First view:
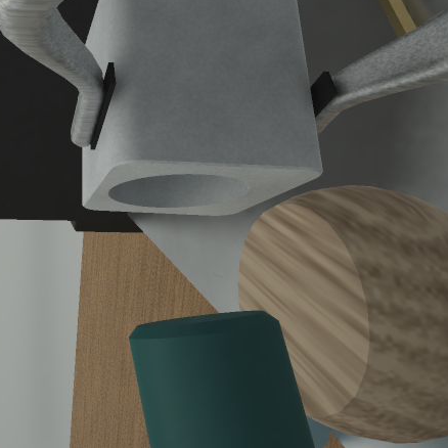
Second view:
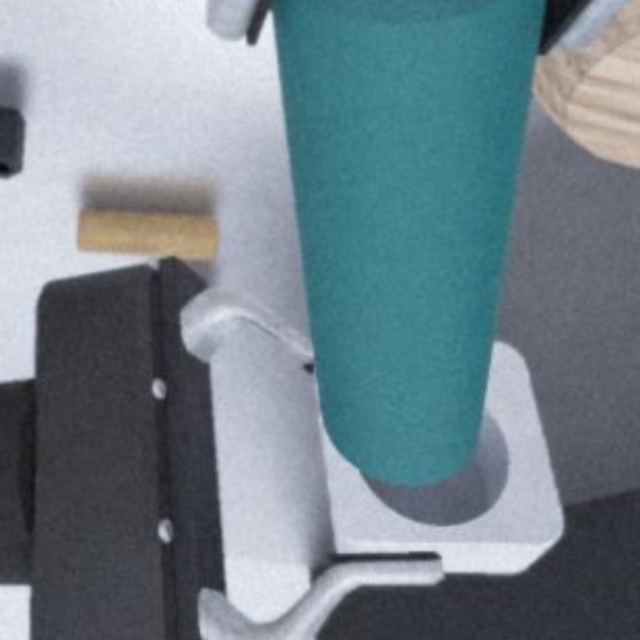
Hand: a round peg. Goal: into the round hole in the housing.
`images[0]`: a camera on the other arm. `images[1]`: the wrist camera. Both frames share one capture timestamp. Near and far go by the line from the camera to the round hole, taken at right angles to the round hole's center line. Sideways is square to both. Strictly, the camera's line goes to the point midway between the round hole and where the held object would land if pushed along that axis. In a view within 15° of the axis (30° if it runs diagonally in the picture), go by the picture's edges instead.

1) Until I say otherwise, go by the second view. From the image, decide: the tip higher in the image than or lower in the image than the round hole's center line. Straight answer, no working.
Higher

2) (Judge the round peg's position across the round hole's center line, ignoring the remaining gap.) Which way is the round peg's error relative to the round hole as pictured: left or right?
Left

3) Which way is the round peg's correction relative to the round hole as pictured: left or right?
Right

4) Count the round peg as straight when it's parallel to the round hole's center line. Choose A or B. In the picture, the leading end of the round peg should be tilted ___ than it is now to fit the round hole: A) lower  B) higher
B

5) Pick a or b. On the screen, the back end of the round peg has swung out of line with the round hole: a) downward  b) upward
b
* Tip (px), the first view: x=197, y=318
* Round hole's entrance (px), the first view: x=175, y=193
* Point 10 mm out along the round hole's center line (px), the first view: x=178, y=234
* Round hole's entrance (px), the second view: x=428, y=449
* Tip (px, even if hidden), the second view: x=398, y=416
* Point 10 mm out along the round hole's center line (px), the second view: x=431, y=439
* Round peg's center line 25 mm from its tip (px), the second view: x=398, y=357
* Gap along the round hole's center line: 28.6 mm
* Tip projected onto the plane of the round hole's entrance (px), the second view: x=393, y=447
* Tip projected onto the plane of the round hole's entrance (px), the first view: x=188, y=185
